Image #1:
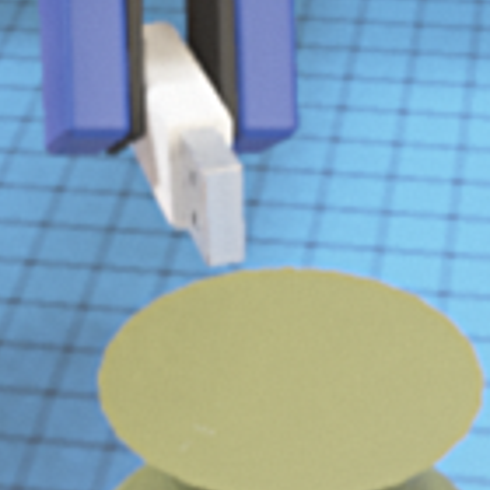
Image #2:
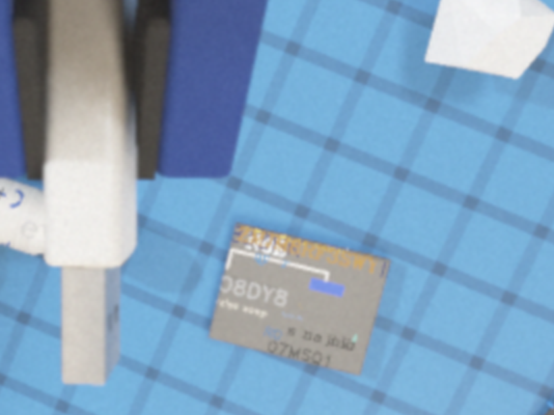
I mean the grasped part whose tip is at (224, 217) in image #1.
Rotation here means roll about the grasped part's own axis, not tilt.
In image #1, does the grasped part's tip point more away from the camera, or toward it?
toward
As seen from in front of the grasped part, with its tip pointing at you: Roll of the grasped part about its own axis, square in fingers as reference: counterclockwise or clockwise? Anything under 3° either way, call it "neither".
counterclockwise
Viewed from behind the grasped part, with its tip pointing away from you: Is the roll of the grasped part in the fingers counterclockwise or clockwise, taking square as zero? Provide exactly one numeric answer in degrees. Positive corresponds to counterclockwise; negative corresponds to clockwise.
-8
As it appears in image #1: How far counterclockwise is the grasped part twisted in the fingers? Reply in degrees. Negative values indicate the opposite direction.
8
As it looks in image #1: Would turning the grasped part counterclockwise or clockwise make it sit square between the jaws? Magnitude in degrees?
8° clockwise
